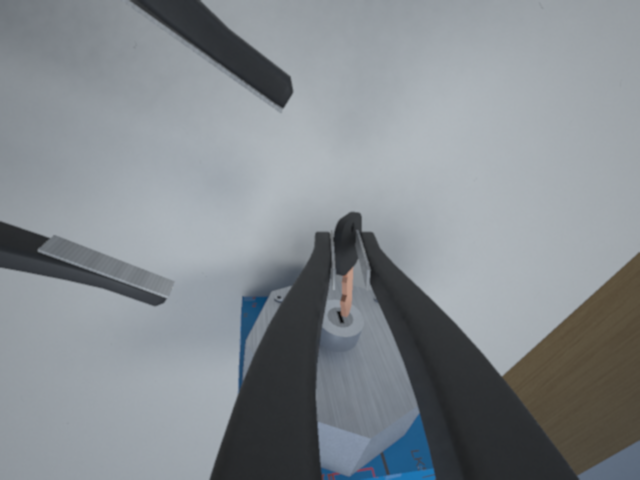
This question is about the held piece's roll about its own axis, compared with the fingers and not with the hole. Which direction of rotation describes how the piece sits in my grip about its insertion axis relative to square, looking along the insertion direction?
Clockwise
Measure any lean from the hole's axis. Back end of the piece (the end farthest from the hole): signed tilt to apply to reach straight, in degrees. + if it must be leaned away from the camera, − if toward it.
-8°
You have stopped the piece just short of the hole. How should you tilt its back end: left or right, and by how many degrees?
Right, 13°
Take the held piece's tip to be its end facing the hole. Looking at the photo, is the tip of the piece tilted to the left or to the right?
To the right.
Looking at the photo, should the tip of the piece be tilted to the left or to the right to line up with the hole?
To the left.
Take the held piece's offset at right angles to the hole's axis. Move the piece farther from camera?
Yes
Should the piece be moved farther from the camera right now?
Yes
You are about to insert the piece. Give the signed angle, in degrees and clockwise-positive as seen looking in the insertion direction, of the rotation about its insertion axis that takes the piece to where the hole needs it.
-38°
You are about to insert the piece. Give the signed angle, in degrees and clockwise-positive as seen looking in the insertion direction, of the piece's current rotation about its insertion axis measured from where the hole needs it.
+38°
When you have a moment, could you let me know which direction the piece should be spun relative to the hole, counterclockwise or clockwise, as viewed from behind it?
Counterclockwise
